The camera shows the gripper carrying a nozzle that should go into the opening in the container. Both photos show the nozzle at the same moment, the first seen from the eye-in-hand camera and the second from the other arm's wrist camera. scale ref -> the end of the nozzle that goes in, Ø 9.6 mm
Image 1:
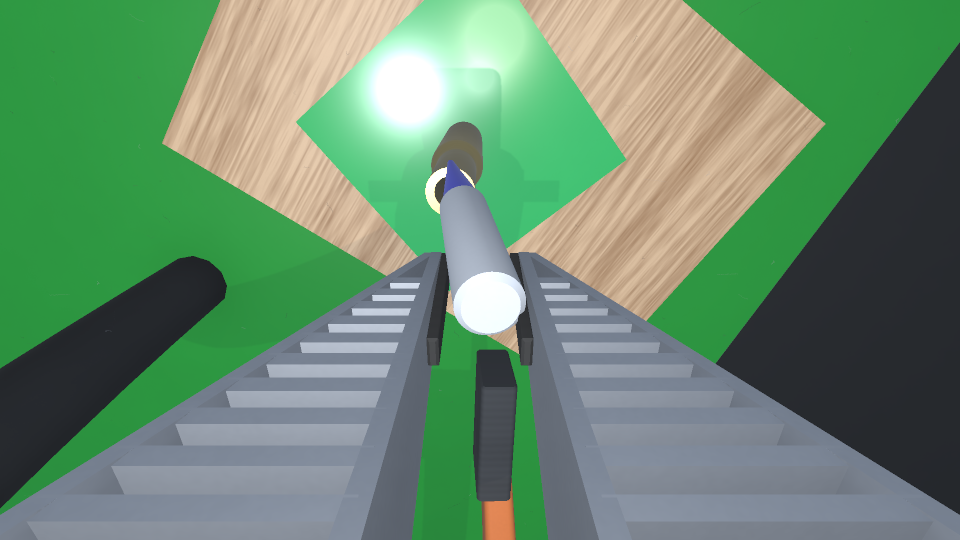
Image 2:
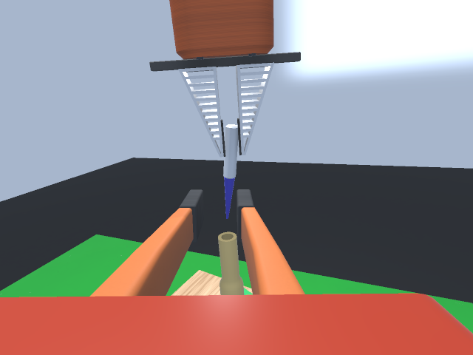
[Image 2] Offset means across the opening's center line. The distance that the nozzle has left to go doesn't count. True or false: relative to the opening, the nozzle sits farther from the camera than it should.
True

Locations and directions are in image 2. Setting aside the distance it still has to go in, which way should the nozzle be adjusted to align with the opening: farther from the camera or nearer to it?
Nearer

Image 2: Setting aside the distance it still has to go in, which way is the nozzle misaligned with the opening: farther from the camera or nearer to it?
Farther

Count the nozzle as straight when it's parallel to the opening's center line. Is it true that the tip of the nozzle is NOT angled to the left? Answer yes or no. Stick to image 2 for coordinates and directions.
no

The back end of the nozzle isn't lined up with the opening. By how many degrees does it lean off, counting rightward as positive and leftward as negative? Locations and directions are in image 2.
+7°

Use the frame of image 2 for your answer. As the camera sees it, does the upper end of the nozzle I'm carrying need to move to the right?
No

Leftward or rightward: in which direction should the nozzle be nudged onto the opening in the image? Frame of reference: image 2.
Leftward

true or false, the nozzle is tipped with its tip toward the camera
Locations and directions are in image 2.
false

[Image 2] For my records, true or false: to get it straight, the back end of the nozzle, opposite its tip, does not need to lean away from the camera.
False
